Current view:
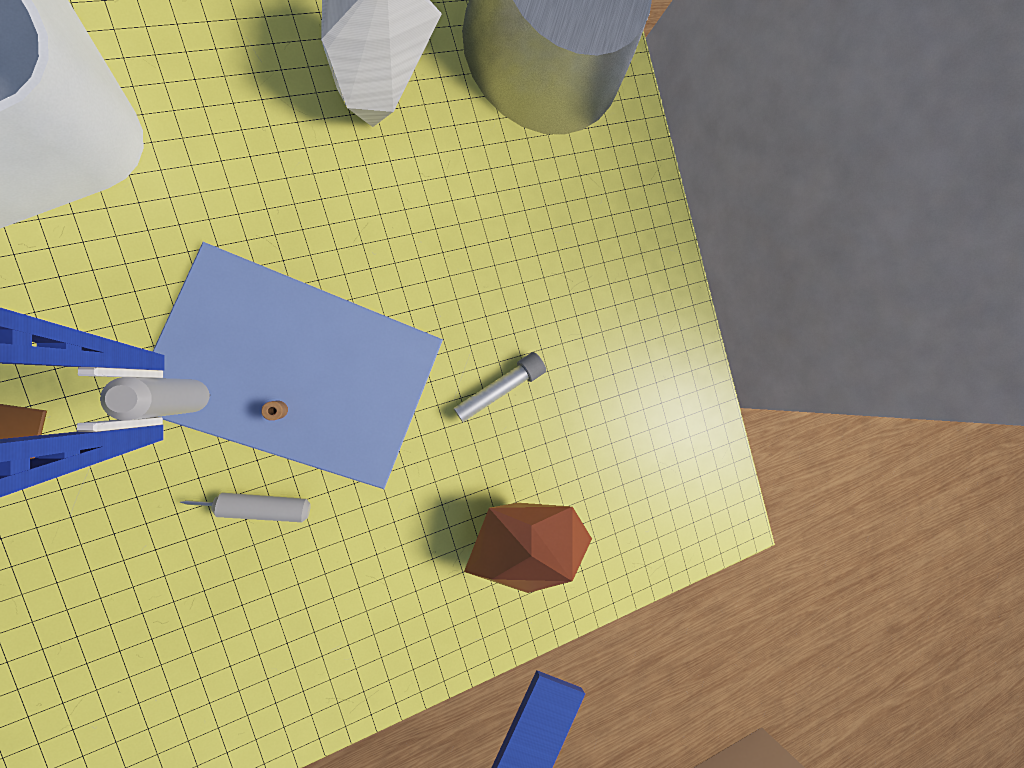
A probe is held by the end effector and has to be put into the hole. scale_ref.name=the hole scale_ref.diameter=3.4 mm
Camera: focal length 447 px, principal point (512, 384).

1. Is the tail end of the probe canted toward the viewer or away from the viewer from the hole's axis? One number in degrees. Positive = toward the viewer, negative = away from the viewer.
0
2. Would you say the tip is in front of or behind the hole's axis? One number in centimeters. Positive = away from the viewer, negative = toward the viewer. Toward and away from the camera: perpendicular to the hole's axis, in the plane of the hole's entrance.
0.95
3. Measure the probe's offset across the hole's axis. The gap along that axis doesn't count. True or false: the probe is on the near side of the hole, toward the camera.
False
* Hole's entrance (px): (271, 411)
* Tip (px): (210, 394)
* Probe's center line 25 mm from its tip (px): (175, 396)
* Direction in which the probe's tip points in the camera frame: [-0.25, 0.01, 0.97]
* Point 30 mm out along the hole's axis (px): (249, 415)
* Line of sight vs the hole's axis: 14°
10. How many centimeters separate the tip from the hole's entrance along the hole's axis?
Hard to tell when looking along the axis: roughly 2.90 to 5.20 cm. A side view would help.
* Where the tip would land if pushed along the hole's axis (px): (244, 393)
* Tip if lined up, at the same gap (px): (244, 416)
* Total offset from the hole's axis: 1.30 cm
